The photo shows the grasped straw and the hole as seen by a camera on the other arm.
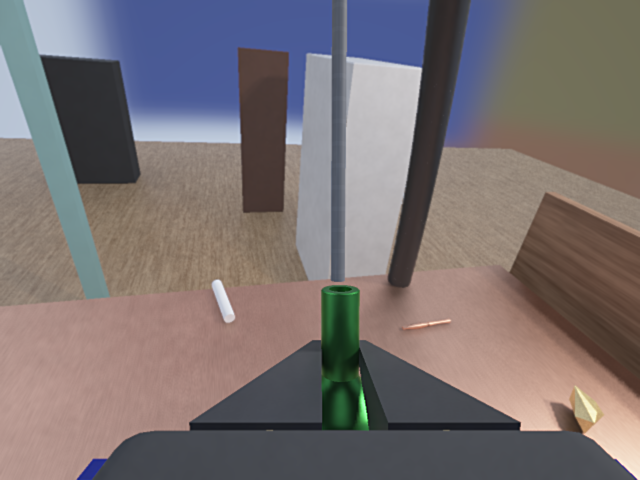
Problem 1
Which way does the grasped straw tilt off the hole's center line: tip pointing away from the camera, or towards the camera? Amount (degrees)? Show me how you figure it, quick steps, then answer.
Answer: Tip at (337, 280)
50 mm back along its center line: (338, 126)
If it were straight, that would be at (338, 126)
The difference has a component of 0.0 px away from the camera
At about 0.74 px/mm, that's 0.0 / 0.74 = 0.0 mm
Its tail end leans asin(0.0 / 50) = 0° that way
=> 0°
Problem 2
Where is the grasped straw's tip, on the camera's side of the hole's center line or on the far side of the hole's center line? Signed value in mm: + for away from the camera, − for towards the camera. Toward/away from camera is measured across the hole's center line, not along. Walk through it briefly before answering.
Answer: Tip at (337, 280), hole at (340, 288)
Gap along the axis ≈ 4.6 mm
Pushed straight in, it lands at (337, 294)
Its miss has a component of 5.1 px towards the camera
Scale that way ≈ 0.73 px/mm
Offset = 5.1 / 0.73 = 7.0 mm
=> -7.0
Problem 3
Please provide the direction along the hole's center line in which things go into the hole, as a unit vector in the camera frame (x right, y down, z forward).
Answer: [0.00, 1.00, 0.10]
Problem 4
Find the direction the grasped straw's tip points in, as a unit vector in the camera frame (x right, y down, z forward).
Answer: [0.00, 1.00, 0.10]
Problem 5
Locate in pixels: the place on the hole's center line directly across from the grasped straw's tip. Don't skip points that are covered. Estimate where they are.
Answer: (340, 276)
